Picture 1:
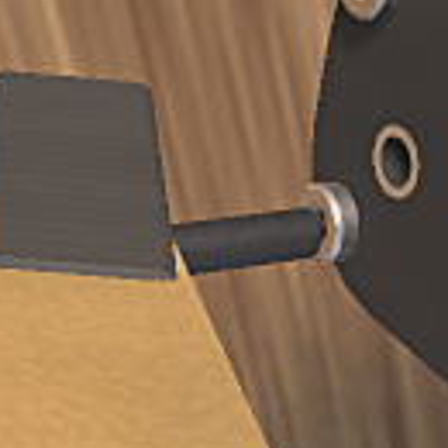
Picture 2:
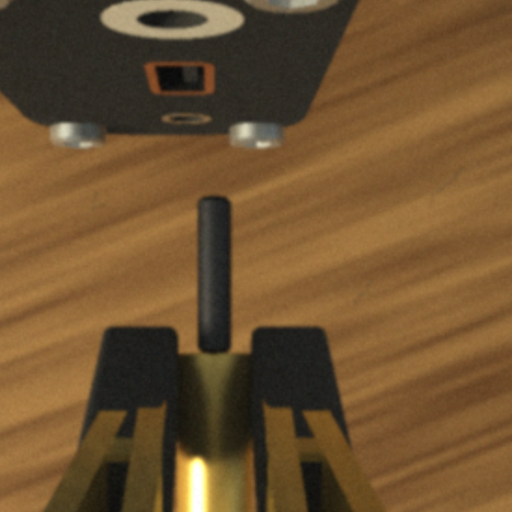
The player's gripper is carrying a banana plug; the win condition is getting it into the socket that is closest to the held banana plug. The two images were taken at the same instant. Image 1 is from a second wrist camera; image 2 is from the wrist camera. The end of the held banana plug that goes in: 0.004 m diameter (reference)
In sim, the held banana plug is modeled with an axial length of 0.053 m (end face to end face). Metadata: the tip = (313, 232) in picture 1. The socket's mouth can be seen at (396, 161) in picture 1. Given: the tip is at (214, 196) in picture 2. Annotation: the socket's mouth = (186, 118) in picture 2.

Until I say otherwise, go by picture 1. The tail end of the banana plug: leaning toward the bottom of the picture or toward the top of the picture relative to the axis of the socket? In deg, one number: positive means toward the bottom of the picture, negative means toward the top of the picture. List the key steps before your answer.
Tip at (313, 232)
10 mm back along its center line: (201, 247)
If it were straight, that would be at (201, 247)
The difference has a component of 0.2 px toward the bottom of the picture
At about 13.32 px/mm, that's 0.2 / 13.32 = 0.0 mm
Its tail end leans asin(0.0 / 10) = 0° that way
Final answer: 0
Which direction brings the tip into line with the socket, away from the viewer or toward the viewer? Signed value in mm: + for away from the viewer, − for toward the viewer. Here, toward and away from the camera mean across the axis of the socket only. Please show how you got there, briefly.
Picture 1: tip at (313, 232), socket at (396, 161)
Picture 2: tip at (214, 196), socket at (186, 118)
Let g be the gap along the axis, d the offset away from picture 1's camera, and s the offset downward in picture 1
s ≈ 4.7 mm
In picture 1 it looks 7.0 mm out along the axis: 0.81 g + 0.58 d - 0.01 s = 7.0
In picture 2 it looks 8.9 mm out along the axis: 0.98 g + 0.15 d - 0.09 s = 8.9
Solving: g = 9.7 mm, d = -1.4 mm
Final answer: 1.4
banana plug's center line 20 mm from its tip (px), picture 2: (214, 370)
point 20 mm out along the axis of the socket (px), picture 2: (186, 286)
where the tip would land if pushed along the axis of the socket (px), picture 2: (214, 112)
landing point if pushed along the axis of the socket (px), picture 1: (415, 218)
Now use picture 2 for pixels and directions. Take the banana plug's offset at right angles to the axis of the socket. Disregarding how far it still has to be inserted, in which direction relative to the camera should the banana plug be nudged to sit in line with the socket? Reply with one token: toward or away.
away
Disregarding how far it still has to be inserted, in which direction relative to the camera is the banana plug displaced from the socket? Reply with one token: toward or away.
toward
